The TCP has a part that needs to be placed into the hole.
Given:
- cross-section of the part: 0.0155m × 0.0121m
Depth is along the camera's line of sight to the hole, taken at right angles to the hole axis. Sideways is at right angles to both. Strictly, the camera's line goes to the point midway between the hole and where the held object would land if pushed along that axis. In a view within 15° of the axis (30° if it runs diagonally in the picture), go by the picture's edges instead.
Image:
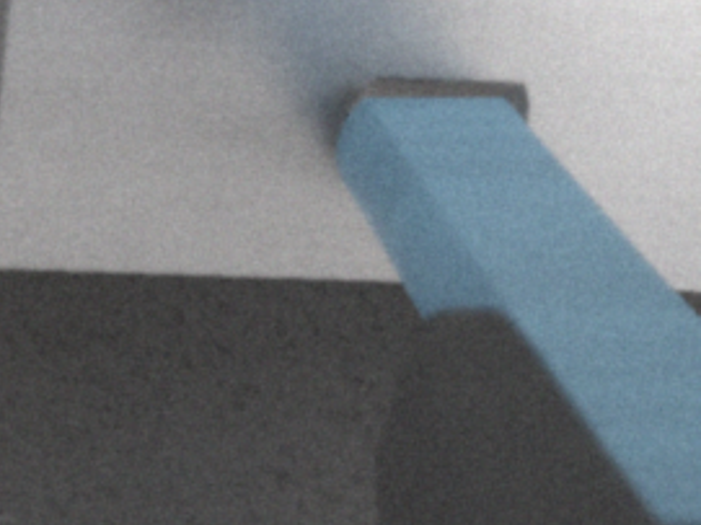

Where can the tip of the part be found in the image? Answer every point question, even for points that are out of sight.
(421, 141)
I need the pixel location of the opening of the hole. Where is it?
(432, 131)
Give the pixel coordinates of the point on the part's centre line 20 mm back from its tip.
(509, 261)
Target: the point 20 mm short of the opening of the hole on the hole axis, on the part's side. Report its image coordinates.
(520, 248)
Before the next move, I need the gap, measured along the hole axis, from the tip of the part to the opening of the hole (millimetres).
2
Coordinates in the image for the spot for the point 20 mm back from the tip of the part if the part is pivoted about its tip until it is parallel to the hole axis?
(509, 261)
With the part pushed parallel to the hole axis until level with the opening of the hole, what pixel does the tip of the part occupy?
(413, 129)
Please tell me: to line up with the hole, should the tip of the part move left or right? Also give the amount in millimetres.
1 mm right
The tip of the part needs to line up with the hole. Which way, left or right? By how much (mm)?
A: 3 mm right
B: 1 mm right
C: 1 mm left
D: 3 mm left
B
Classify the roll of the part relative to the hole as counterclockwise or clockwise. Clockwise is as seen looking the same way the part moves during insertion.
counterclockwise
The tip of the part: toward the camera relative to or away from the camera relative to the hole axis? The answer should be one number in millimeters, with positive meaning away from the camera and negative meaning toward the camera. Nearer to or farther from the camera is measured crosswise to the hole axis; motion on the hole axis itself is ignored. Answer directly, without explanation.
-1
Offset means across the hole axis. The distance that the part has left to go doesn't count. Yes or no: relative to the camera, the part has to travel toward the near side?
No
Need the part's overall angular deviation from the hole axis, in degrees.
0
